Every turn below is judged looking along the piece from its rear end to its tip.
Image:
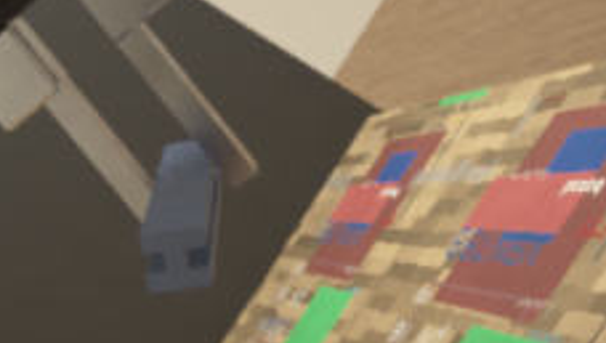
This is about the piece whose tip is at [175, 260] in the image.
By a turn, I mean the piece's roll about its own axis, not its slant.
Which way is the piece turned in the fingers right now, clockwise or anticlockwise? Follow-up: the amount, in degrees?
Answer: 28.7° anticlockwise

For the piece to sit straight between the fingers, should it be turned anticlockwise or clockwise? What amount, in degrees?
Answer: 28.7° clockwise
